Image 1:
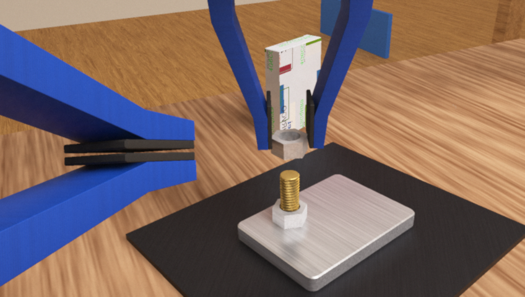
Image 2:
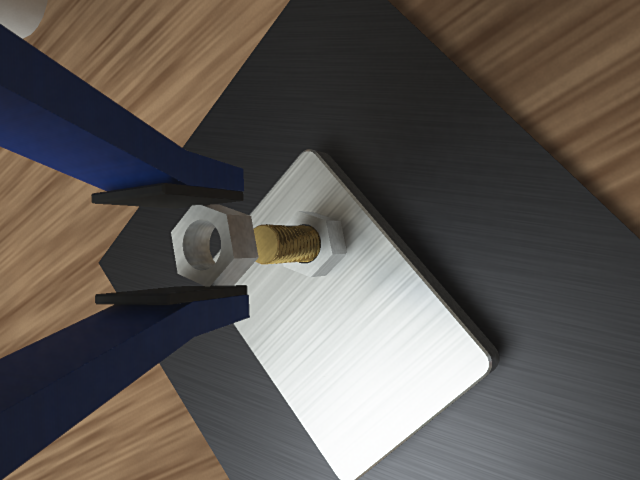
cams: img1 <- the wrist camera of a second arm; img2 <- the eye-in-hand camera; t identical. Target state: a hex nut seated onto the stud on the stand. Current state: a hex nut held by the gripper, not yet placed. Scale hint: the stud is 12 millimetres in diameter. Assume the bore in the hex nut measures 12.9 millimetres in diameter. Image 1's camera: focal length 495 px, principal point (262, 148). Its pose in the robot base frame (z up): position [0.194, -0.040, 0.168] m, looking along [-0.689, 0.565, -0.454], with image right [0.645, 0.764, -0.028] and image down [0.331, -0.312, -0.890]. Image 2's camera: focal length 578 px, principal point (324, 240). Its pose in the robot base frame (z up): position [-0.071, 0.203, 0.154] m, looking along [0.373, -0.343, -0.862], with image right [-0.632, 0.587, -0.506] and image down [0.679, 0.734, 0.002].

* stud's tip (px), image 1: (289, 174)
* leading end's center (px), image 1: (289, 151)
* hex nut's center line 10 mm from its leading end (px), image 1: (289, 136)
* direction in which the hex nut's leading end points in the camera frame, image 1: [0.03, 0.89, 0.45]
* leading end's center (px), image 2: (227, 244)
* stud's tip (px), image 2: (262, 244)
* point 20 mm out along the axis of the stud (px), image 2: (216, 244)
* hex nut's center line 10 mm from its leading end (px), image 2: (201, 244)
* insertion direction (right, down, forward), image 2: [0.51, 0.00, 0.86]
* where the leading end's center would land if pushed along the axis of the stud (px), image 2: (262, 244)
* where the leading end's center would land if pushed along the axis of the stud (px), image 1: (289, 174)

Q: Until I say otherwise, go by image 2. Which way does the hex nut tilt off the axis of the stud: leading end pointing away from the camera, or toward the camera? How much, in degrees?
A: 0 degrees

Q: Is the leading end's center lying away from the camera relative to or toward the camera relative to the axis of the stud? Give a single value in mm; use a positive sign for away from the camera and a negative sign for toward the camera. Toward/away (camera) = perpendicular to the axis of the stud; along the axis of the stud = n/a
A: 0.0
